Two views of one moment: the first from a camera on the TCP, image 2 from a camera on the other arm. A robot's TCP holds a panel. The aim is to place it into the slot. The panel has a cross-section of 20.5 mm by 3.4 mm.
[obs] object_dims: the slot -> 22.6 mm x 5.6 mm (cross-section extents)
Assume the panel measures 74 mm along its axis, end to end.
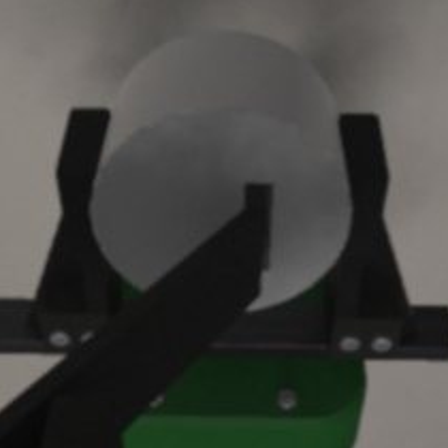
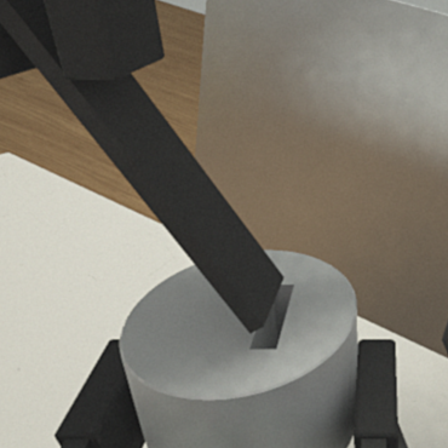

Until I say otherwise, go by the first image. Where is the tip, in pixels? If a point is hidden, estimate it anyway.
[256, 249]

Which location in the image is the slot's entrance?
[257, 228]

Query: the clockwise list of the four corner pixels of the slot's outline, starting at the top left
[244, 182], [273, 183], [269, 270], [242, 270]

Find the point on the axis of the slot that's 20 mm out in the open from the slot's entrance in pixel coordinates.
[258, 298]

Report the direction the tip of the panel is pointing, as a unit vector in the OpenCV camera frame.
[0.52, -0.35, 0.78]

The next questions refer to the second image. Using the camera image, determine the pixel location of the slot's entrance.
[273, 314]

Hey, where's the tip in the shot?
[269, 303]

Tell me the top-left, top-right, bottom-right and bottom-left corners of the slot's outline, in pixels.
[271, 284], [294, 284], [276, 349], [249, 349]

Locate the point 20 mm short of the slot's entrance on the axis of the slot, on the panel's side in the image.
[265, 237]

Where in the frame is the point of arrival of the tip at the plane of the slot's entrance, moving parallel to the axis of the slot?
[270, 319]

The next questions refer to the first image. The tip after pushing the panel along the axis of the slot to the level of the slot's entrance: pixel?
[255, 235]

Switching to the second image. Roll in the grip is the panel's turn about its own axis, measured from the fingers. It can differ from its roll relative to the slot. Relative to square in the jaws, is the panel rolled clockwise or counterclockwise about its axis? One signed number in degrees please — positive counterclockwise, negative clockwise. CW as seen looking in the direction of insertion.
-2

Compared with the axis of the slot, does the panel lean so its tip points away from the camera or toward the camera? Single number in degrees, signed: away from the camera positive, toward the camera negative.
-16

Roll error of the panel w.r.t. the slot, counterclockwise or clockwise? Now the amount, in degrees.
Counterclockwise, 1°

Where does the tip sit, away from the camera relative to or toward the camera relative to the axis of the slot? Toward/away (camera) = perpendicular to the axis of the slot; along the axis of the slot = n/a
Toward

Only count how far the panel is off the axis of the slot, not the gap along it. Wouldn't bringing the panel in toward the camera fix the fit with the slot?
No

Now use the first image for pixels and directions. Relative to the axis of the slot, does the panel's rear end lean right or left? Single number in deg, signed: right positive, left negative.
-31

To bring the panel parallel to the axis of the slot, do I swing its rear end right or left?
Right

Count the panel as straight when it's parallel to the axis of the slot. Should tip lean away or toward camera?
toward

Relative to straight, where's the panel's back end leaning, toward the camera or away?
It's leaning toward the camera.
